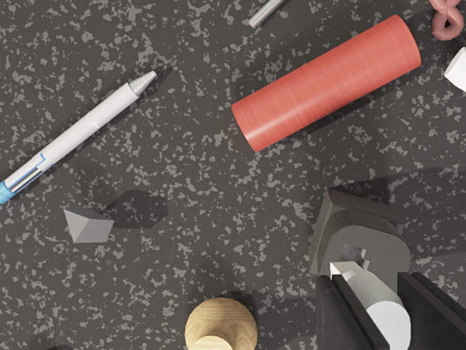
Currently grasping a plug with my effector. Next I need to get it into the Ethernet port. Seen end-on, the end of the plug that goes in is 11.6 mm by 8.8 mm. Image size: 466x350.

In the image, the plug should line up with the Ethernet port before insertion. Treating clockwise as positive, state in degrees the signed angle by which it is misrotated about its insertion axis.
-17°
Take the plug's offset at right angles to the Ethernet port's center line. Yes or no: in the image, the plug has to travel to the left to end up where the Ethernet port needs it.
No
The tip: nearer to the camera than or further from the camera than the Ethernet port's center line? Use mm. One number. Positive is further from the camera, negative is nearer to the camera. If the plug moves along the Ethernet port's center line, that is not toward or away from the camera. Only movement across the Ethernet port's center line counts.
-4
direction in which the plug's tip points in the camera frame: [-0.04, -0.10, 0.99]
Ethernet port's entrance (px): (349, 264)
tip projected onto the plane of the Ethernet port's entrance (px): (336, 255)
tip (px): (342, 282)
